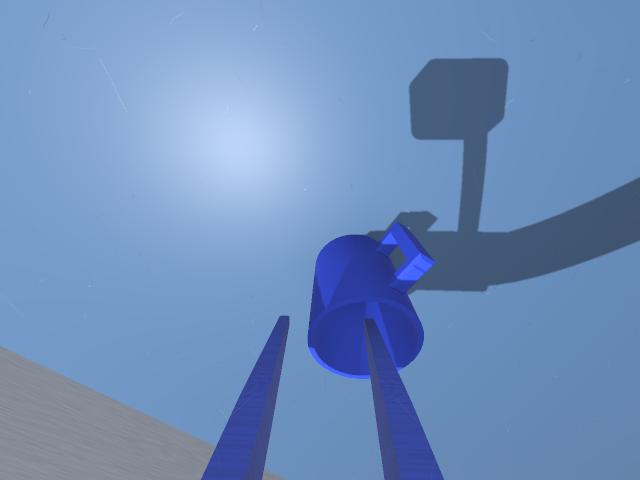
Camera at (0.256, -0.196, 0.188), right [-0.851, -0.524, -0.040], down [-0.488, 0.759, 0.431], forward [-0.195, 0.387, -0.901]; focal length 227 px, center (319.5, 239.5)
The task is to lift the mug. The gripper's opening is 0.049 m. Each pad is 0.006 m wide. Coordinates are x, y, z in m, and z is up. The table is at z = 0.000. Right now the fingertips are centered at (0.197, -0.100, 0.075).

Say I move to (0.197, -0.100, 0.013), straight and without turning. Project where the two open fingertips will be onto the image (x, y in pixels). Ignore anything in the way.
(300, 267) and (354, 269)

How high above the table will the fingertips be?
0.013 m

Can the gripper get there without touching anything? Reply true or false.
true

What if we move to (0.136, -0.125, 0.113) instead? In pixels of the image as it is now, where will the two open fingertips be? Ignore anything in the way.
(402, 390) and (498, 394)

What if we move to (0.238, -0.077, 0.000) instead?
(253, 257) and (304, 259)
